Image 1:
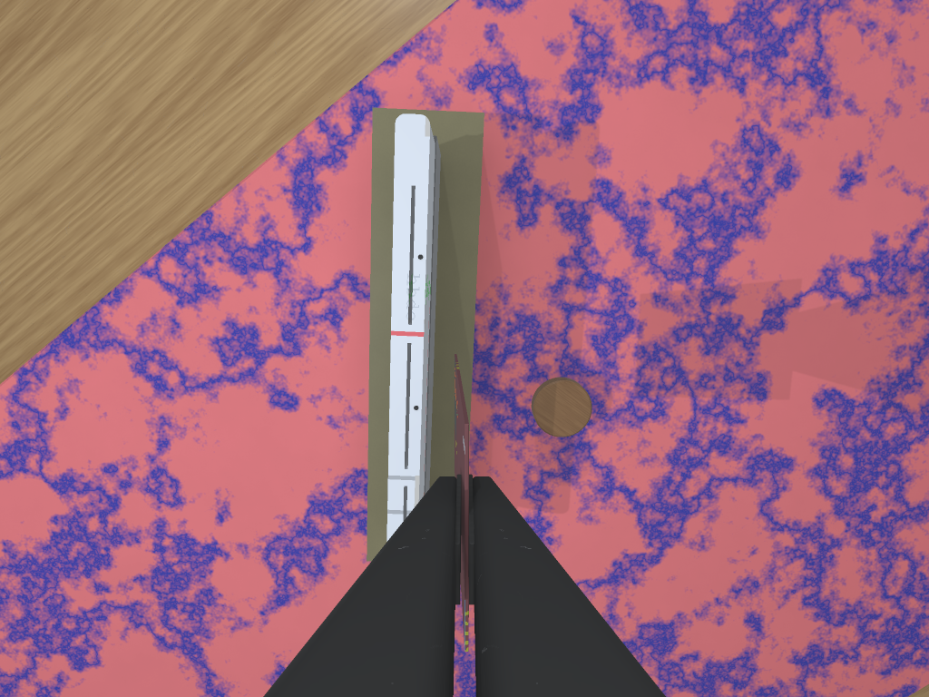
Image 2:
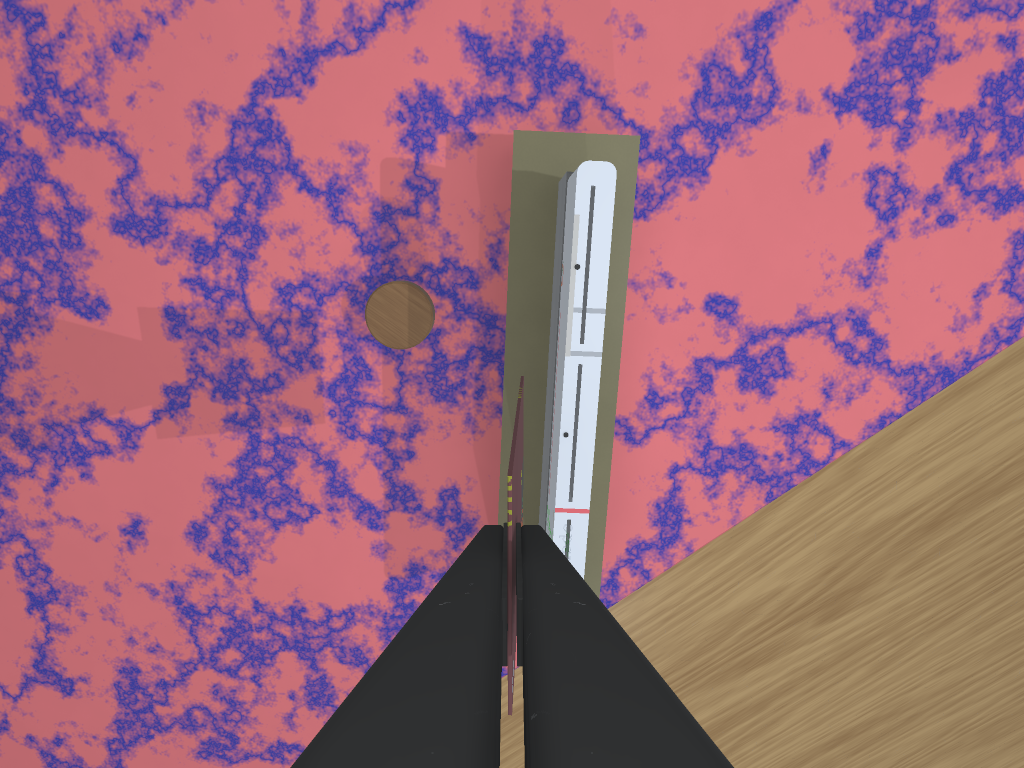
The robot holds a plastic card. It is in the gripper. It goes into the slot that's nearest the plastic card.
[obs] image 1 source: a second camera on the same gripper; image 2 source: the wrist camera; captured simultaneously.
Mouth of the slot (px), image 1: [407, 407]
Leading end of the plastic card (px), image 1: [455, 423]
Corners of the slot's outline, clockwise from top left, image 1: [407, 344], [411, 345], [407, 467], [404, 467]
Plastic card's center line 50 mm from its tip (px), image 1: [460, 476]
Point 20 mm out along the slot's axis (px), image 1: [402, 421]
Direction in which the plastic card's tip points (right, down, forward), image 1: [-0.05, -0.17, 0.99]
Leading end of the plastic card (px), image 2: [522, 452]
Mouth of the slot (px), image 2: [575, 435]
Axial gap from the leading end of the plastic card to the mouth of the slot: 2.1 cm
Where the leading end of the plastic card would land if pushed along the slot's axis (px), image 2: [521, 433]
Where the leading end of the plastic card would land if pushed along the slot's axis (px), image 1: [456, 408]
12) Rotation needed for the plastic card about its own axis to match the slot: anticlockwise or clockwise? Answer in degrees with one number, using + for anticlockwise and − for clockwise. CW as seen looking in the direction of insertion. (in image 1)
-2
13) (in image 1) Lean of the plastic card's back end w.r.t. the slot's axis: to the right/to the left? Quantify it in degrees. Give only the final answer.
Right, 2 degrees
